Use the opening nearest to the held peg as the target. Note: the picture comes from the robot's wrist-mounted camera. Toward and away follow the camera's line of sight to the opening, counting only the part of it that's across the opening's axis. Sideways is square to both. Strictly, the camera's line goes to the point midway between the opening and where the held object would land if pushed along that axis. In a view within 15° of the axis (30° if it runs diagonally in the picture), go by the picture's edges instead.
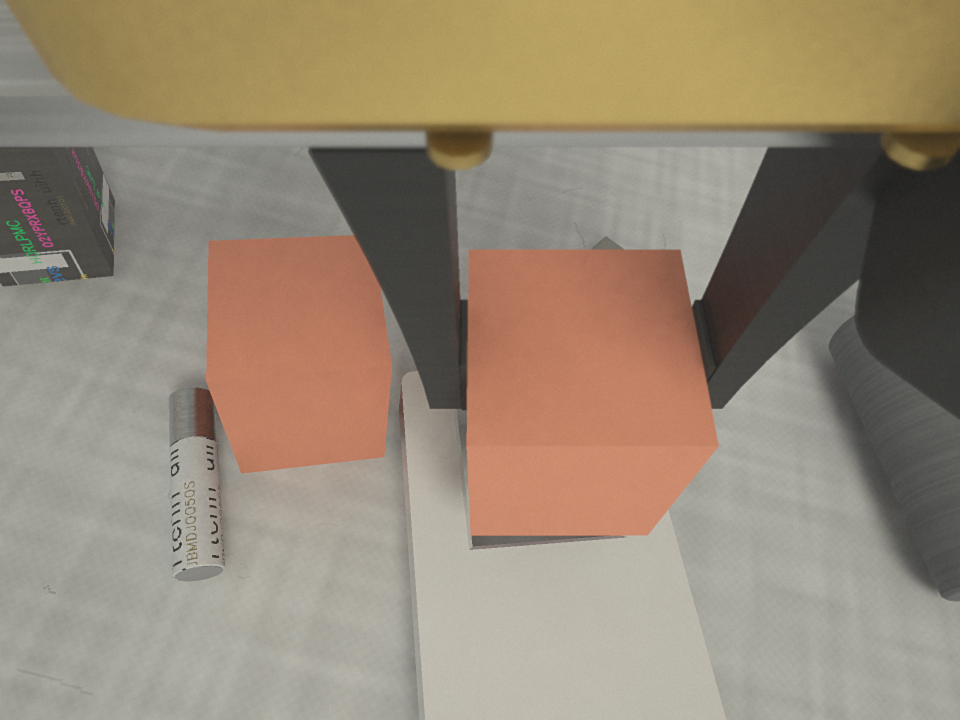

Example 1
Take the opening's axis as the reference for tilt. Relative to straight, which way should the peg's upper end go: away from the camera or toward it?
Its upper end should go away from the camera.
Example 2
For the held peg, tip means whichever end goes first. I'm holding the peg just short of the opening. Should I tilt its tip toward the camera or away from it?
Toward the camera.
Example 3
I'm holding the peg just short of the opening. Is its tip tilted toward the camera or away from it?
Away from the camera.
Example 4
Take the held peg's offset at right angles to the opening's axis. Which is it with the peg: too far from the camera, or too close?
Too close to the camera, 6 mm.
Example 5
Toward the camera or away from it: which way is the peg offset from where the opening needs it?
Toward
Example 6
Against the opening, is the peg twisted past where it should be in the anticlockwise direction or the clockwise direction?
clockwise
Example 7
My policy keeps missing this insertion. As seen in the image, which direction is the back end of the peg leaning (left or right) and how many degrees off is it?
Left, 7 degrees
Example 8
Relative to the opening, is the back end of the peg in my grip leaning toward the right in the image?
No
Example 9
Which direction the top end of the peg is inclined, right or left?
It is inclined to the left.
